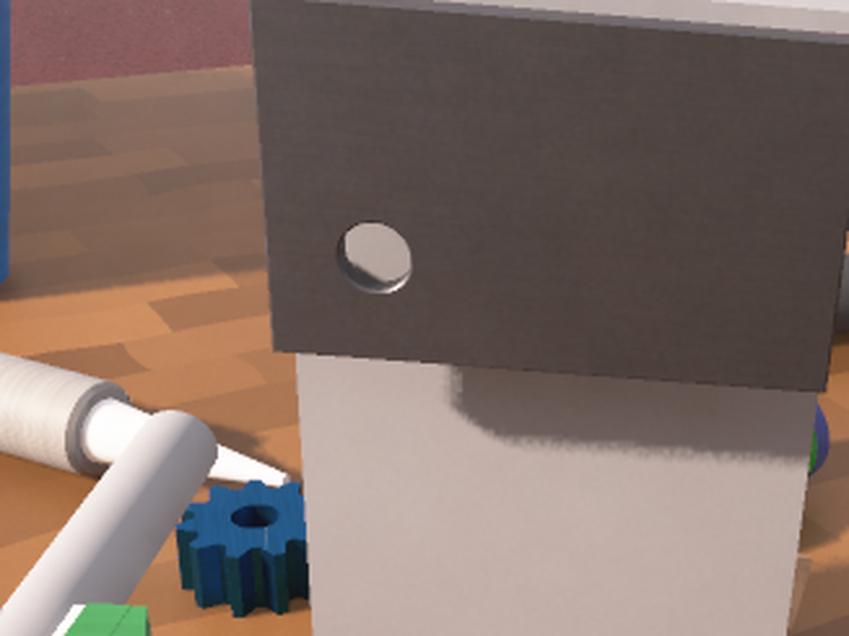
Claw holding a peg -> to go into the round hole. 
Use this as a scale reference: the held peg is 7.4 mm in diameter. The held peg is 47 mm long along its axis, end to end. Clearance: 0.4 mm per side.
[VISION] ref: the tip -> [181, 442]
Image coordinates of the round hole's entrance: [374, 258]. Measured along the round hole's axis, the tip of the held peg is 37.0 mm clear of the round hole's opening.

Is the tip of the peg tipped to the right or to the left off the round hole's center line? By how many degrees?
1.4° right
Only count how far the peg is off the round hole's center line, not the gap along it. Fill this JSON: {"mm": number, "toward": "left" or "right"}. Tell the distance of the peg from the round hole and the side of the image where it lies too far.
{"mm": 11.3, "toward": "left"}
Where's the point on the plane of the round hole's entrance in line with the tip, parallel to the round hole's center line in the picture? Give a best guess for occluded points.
[281, 294]
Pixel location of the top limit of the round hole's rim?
[370, 223]
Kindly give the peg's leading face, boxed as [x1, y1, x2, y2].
[148, 413, 214, 471]
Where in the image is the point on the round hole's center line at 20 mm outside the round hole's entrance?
[335, 327]
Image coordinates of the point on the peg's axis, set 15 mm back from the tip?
[121, 526]
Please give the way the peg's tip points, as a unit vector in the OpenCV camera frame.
[0.04, -0.51, 0.86]
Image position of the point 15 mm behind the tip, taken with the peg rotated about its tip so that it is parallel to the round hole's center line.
[125, 524]
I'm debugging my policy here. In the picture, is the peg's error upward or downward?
Downward
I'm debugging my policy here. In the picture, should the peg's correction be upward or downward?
Upward
